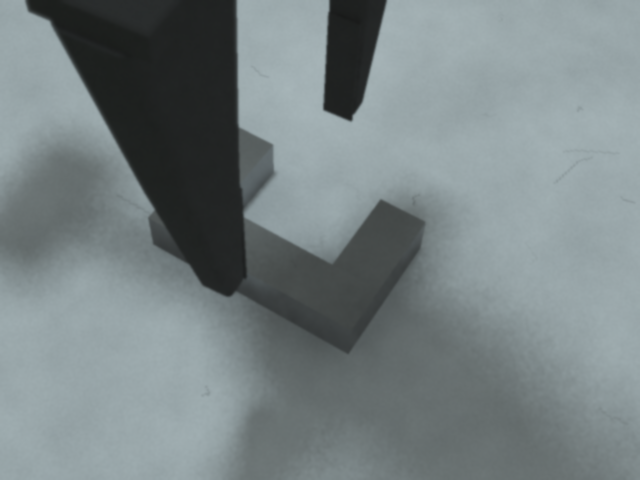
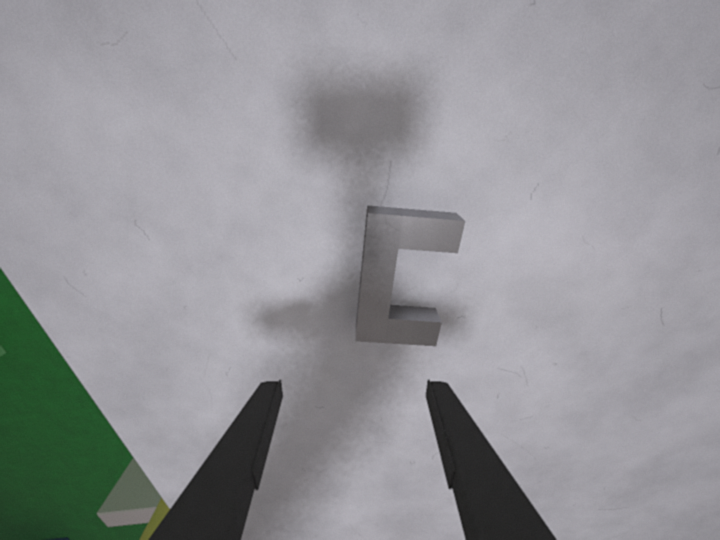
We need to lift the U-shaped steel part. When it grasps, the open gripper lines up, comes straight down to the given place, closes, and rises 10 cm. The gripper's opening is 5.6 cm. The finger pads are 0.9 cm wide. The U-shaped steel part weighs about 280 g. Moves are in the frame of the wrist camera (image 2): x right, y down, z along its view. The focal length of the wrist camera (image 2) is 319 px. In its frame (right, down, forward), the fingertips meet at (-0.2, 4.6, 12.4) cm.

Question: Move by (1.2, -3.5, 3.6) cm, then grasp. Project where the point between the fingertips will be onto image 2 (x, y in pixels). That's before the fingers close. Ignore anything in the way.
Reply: (380, 292)

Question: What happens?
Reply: The fingers miss it, and close on air.

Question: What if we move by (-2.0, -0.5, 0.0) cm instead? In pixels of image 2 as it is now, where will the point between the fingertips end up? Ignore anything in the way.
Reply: (303, 374)

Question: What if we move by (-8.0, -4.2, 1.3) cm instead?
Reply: (170, 279)
